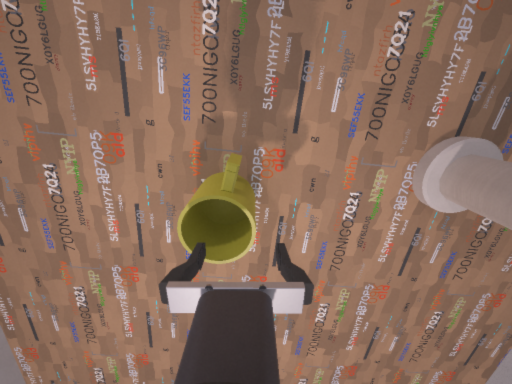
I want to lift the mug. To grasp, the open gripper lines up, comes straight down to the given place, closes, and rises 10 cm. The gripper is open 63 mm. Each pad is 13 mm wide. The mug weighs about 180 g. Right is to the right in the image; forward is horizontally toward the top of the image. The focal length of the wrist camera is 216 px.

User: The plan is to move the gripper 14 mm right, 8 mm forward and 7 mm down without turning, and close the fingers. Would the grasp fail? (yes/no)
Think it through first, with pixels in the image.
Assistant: Open fingertips: [222, 236] and [291, 236]
Their height above the table: 84 mm
Way in: clear.
Between the pads: nothing. They close 7 mm short of it.
Answer: yes

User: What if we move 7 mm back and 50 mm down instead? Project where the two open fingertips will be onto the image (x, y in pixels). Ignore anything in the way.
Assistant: [215, 227] and [271, 228]

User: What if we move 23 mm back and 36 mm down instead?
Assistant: [214, 246] and [272, 247]

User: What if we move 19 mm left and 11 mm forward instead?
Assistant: [183, 237] and [255, 238]

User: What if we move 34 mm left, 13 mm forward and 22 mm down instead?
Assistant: [173, 223] and [239, 224]
